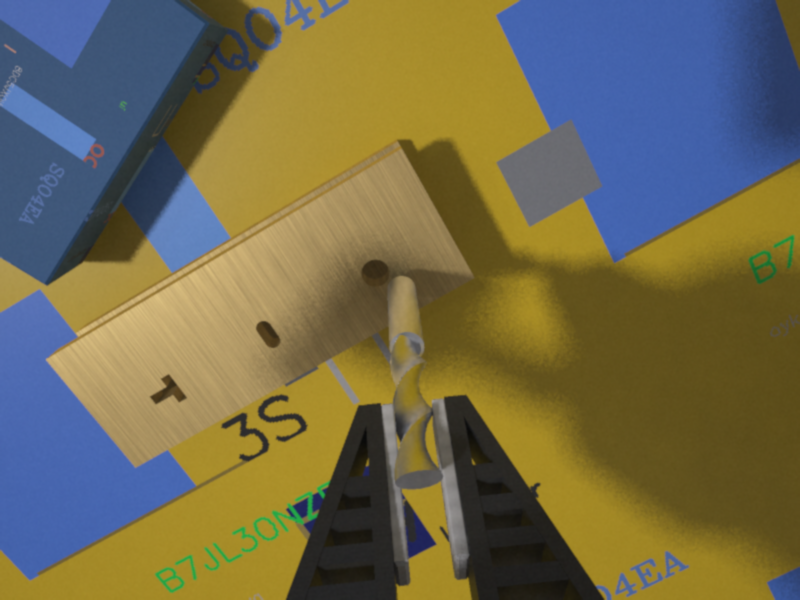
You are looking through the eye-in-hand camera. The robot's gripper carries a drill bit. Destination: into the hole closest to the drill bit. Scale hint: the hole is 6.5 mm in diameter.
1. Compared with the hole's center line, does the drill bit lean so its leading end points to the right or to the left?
Right
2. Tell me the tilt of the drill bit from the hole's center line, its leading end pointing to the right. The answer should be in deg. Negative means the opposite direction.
+2
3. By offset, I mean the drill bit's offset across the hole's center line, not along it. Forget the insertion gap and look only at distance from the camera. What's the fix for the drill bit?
Move it toward the camera.
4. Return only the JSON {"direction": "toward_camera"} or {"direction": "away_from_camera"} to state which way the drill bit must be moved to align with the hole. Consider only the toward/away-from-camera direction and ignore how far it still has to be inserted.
{"direction": "toward_camera"}
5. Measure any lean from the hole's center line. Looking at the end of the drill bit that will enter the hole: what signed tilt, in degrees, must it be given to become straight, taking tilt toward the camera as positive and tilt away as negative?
-3°
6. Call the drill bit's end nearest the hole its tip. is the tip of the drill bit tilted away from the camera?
no
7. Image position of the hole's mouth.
[375, 273]
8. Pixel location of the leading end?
[401, 288]
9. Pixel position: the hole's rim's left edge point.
[361, 275]
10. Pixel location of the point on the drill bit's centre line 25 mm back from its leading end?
[405, 335]
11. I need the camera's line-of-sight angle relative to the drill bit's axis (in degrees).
21
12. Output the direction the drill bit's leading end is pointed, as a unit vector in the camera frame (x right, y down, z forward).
[-0.03, -0.37, 0.93]
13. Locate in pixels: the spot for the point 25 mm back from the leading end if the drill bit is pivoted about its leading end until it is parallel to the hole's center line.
[408, 327]
